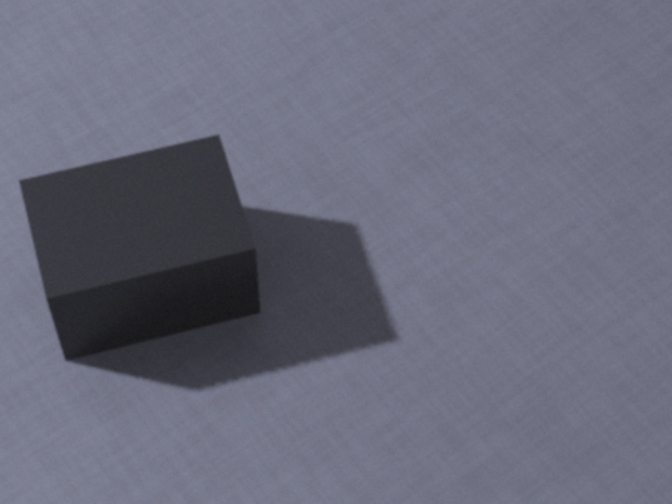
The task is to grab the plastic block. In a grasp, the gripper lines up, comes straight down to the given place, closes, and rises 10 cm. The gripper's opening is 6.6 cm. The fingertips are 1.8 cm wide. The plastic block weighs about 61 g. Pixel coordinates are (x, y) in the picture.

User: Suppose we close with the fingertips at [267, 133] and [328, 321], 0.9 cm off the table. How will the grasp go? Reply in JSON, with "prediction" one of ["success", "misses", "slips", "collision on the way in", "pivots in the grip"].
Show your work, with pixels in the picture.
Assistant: Way in: clear.
Between the pads: nothing. They close 0.7 cm to the side of it.
Answer: {"prediction": "misses"}
